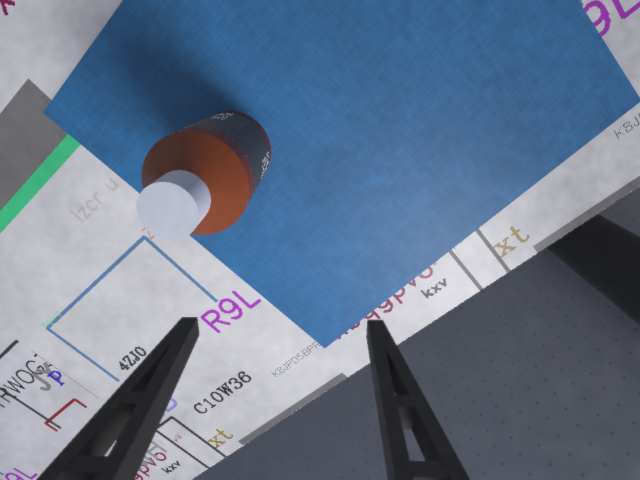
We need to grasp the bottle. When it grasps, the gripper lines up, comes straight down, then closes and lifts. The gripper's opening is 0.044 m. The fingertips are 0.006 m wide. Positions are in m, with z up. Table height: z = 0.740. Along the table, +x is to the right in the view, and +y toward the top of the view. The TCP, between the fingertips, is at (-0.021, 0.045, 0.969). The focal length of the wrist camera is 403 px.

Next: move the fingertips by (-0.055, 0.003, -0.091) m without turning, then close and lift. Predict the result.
It's held firmly, and lifts cleanly.

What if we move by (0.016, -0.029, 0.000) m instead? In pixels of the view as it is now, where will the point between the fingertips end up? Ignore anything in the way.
(342, 411)

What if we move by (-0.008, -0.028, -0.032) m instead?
(272, 338)
